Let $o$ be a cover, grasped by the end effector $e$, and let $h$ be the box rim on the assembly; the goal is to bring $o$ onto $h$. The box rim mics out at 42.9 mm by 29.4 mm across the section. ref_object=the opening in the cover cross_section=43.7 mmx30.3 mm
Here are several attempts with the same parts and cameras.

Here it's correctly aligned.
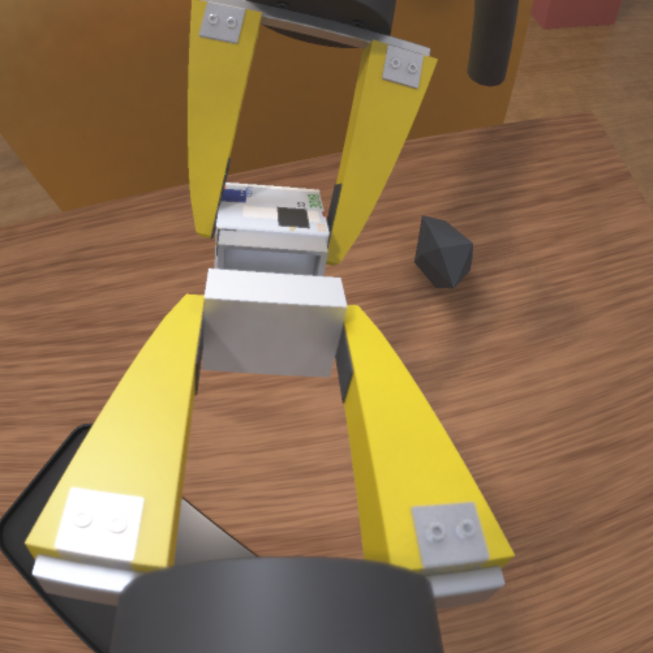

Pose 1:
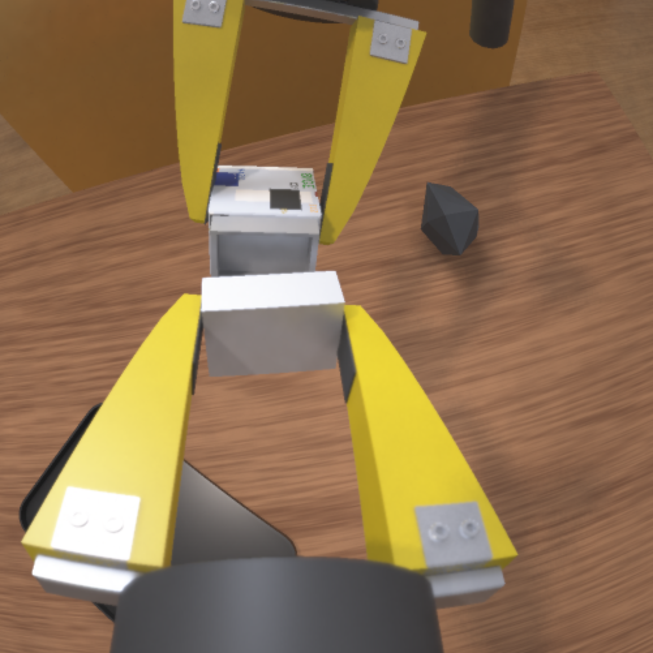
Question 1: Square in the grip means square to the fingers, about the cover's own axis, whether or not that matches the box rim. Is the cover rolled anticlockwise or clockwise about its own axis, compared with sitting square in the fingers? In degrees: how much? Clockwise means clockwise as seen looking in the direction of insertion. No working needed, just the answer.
5.5 degrees anticlockwise

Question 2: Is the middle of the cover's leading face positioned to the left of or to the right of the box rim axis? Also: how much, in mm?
2.0 mm right

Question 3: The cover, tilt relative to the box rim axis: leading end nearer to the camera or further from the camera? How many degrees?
0.2 degrees nearer

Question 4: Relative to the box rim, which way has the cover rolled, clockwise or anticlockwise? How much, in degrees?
2.5 degrees anticlockwise

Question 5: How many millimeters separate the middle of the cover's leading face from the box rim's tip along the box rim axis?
25.3 mm

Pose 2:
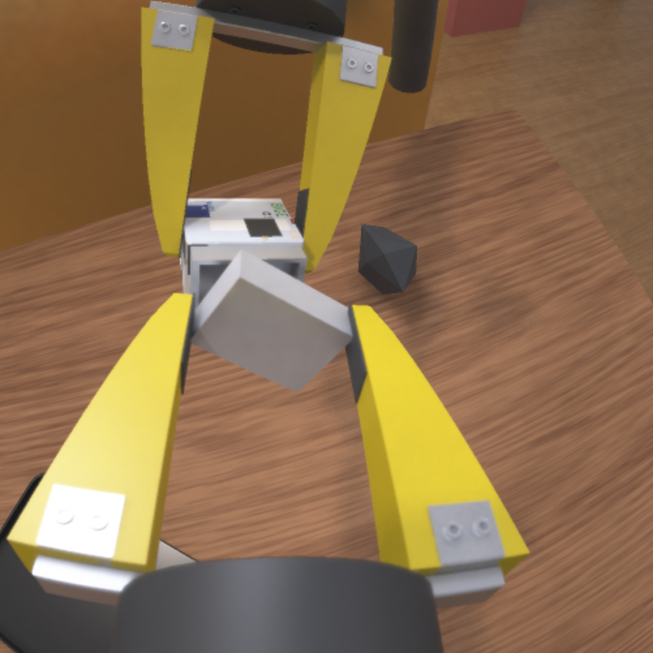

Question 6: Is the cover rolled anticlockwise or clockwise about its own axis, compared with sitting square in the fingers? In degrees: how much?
28.5 degrees clockwise

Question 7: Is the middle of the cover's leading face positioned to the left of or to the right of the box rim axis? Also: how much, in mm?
6.0 mm right

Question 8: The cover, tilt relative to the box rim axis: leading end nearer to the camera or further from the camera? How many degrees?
0.4 degrees nearer

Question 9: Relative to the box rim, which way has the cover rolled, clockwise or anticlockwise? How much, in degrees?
28.5 degrees clockwise

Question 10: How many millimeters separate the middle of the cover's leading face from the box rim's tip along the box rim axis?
9.4 mm

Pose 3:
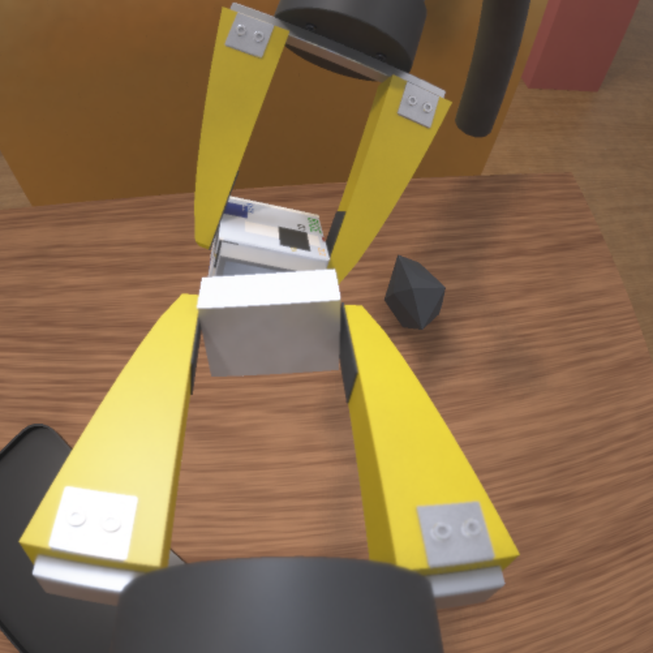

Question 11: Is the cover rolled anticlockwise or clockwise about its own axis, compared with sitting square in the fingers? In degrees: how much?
9.5 degrees anticlockwise

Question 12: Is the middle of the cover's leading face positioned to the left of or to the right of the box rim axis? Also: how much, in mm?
1.8 mm right

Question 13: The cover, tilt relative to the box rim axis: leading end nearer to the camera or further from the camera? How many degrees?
4.0 degrees nearer

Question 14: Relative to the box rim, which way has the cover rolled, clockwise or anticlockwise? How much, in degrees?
18.0 degrees anticlockwise

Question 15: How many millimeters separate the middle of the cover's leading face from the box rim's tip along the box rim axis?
14.2 mm

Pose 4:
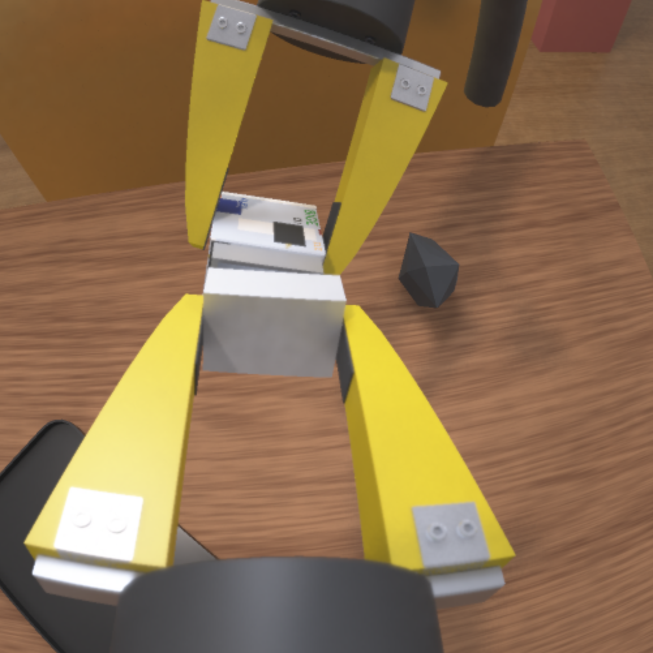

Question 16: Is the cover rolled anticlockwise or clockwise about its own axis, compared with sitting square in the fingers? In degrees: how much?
1.2 degrees anticlockwise

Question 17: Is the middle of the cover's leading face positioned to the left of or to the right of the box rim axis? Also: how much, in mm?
3.5 mm right

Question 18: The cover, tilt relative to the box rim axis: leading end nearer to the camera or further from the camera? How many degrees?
5.2 degrees further

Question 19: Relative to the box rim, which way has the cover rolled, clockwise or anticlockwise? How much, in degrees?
5.9 degrees anticlockwise

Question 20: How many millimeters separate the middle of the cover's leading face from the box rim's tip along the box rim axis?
11.9 mm

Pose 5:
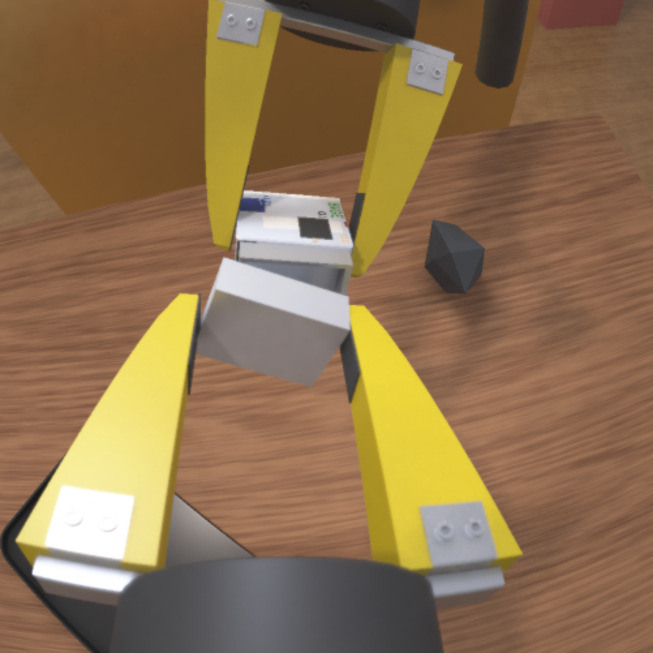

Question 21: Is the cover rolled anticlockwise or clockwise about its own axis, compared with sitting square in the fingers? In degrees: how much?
13.4 degrees clockwise

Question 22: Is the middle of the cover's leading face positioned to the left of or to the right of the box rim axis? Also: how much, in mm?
8.0 mm left

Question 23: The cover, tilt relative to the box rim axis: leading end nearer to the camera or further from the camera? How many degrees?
4.2 degrees nearer

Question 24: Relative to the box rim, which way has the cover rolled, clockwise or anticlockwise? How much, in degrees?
13.6 degrees clockwise

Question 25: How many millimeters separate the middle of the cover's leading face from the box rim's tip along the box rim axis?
10.0 mm

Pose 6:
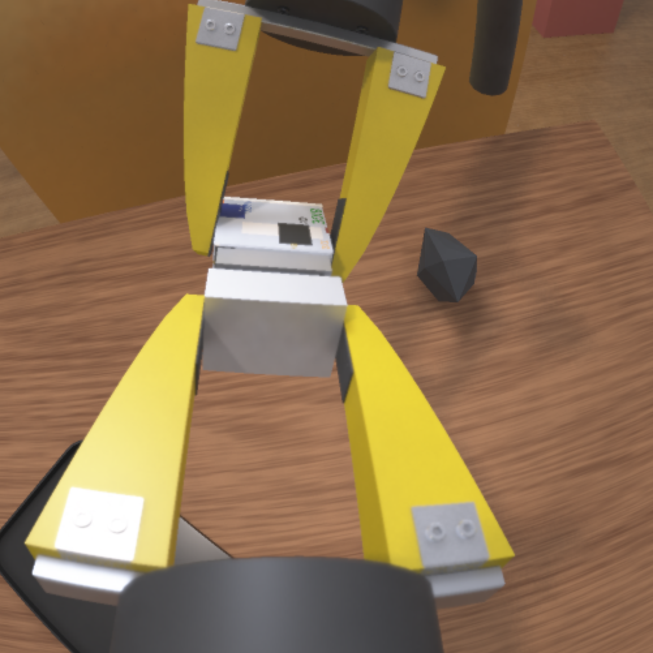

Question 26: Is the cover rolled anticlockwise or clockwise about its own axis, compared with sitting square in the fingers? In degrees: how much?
0.0 degrees

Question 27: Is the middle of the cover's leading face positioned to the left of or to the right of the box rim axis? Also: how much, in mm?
0.0 mm

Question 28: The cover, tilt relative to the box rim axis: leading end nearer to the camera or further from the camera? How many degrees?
0.1 degrees further

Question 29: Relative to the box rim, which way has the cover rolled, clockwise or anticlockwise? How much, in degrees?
0.0 degrees

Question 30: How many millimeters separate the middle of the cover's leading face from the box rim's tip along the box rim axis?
6.6 mm

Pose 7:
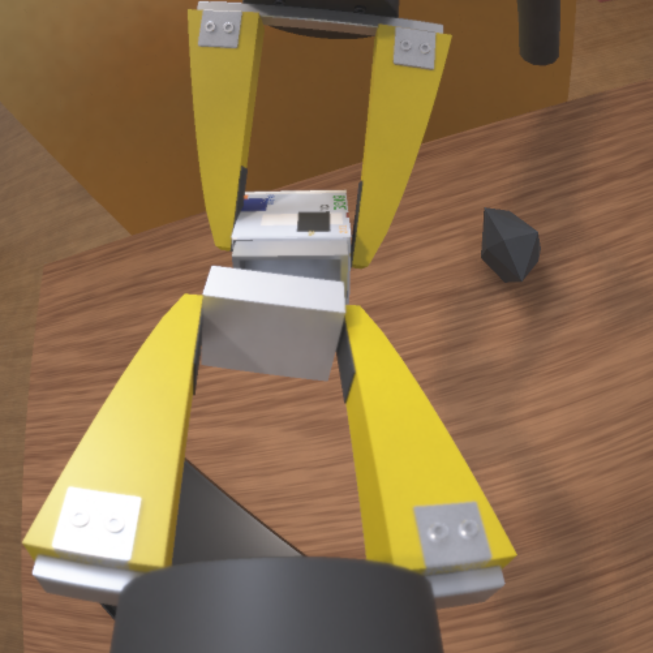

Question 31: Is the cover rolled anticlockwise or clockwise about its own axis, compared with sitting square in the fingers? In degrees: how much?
0.2 degrees anticlockwise

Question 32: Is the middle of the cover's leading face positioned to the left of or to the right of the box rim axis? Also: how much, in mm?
5.8 mm left

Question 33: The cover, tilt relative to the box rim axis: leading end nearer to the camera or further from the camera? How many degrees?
1.9 degrees nearer

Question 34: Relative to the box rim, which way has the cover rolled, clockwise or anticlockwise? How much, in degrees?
9.2 degrees clockwise

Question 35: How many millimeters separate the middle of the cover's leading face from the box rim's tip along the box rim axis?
9.5 mm
